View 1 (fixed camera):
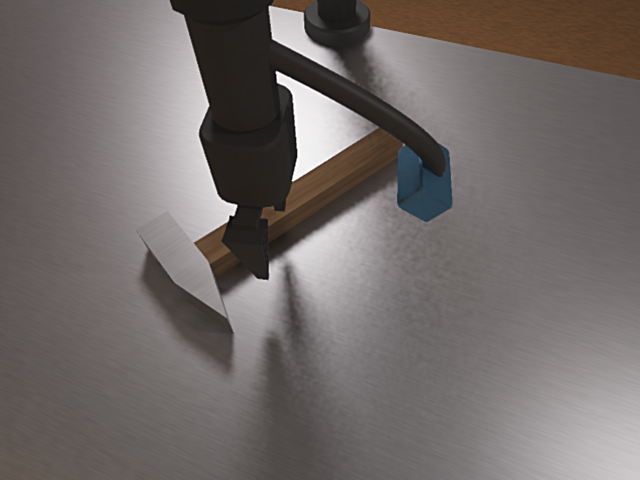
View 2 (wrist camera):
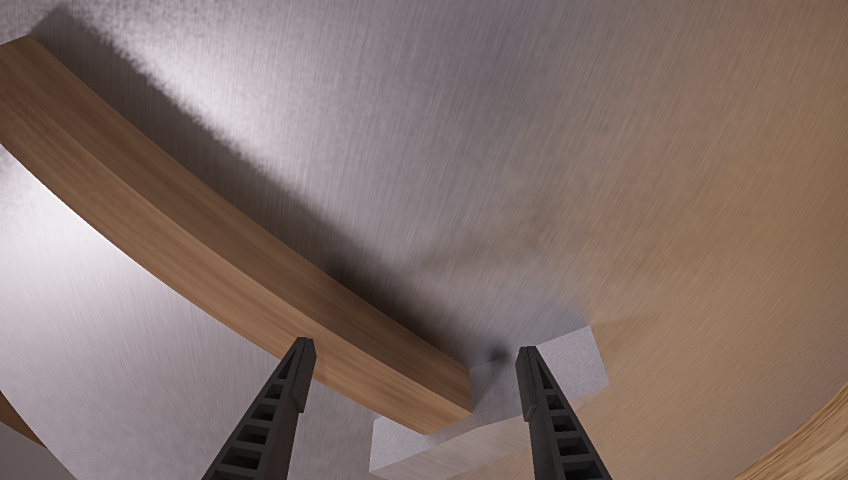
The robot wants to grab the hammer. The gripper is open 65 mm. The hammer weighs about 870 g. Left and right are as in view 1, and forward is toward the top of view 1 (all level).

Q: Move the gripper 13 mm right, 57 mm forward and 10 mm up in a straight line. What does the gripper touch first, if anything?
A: Nothing
